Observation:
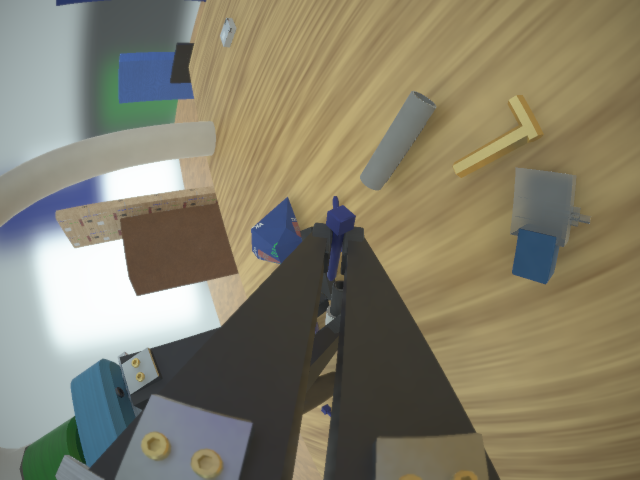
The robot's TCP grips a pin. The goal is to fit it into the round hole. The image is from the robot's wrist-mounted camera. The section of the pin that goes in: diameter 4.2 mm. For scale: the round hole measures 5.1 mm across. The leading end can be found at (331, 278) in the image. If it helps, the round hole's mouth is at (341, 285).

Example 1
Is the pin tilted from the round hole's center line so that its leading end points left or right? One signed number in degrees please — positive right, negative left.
-2
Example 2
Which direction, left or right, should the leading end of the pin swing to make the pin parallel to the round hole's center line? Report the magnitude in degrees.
Right, 2 degrees
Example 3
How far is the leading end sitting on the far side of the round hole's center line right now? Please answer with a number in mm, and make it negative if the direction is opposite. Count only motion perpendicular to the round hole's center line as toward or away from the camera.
3.0
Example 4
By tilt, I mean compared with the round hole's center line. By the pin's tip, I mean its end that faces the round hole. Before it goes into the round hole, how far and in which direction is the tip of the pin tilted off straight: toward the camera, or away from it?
11° away from the camera
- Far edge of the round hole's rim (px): (341, 281)
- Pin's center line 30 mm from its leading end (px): (339, 229)
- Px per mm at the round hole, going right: 2.3
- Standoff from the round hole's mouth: 0.4 mm
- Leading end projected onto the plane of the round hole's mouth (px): (331, 279)
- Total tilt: 11 degrees
